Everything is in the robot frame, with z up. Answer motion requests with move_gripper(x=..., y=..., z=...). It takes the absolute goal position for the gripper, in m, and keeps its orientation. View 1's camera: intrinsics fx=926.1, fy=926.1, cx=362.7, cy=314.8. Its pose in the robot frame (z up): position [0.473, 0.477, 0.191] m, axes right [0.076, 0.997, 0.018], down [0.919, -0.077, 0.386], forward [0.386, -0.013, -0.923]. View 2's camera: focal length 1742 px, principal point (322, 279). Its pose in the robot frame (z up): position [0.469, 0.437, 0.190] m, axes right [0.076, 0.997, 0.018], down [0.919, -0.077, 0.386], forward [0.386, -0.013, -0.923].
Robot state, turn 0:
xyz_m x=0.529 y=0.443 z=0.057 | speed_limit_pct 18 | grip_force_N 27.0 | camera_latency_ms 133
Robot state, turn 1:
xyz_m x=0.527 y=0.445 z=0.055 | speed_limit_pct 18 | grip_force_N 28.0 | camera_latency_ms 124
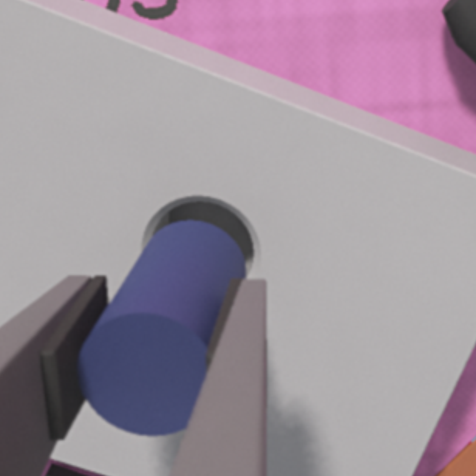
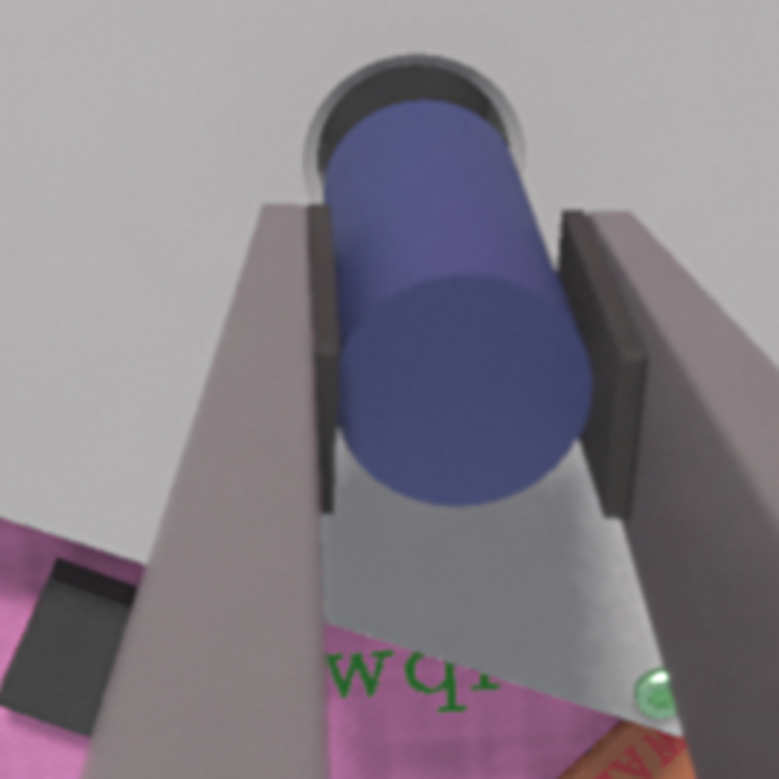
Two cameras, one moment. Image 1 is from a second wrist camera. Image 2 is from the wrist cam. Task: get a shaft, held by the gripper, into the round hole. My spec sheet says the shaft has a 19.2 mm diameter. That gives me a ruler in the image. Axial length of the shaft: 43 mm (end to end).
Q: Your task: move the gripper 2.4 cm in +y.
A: move_gripper(x=0.527, y=0.469, z=0.055)
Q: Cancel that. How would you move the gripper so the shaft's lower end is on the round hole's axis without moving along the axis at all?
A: move_gripper(x=0.527, y=0.445, z=0.055)
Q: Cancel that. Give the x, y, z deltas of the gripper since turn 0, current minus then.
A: x=-0.002 y=0.002 z=-0.002
